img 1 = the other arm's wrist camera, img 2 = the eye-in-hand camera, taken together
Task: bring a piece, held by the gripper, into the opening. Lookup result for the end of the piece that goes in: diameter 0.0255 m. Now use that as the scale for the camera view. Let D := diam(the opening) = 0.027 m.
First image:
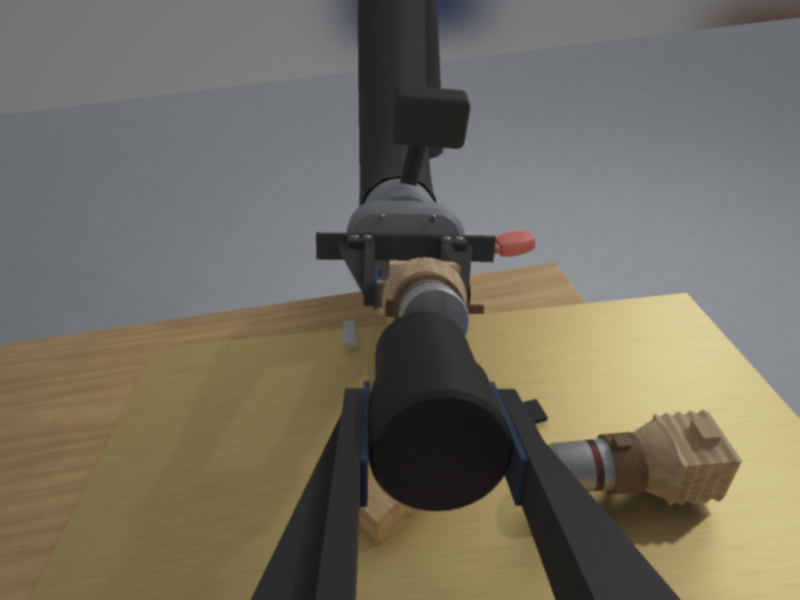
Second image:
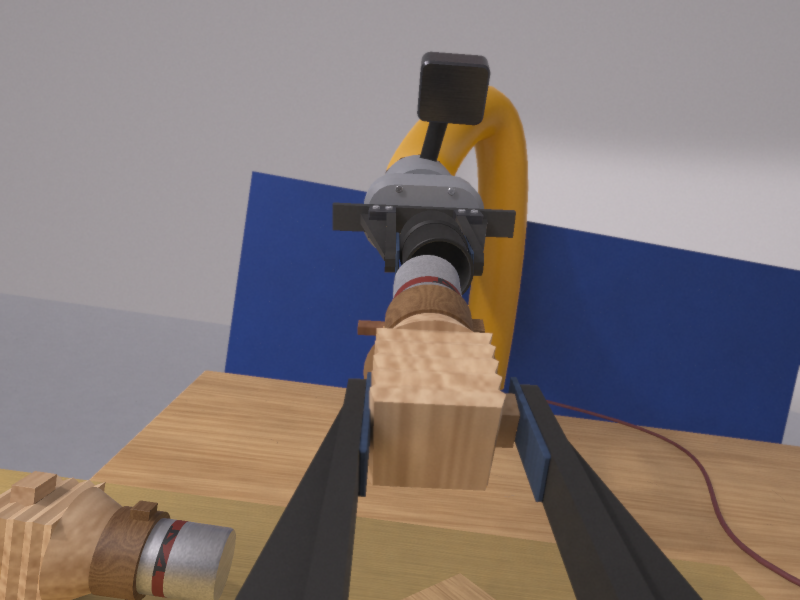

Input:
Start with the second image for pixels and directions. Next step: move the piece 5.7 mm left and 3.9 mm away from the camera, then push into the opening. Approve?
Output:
No. That move goes the wrong way. Swing the piece's tail end 4° right and 11° towards the camera, pivoting on its leading end. Shift the piece 5.7 mm right and 3.9 mm away from the camera. Then guide it straight in.
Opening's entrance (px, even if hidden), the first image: (422, 354)
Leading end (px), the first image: (435, 322)
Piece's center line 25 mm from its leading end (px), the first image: (429, 311)
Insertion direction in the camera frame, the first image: [0.04, 0.34, -0.94]
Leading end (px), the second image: (426, 282)
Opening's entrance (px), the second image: (438, 272)
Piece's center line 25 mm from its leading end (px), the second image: (428, 318)
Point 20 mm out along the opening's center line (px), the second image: (442, 287)
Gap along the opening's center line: 21.9 mm
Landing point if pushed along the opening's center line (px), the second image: (423, 266)
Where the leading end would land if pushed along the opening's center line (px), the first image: (442, 348)
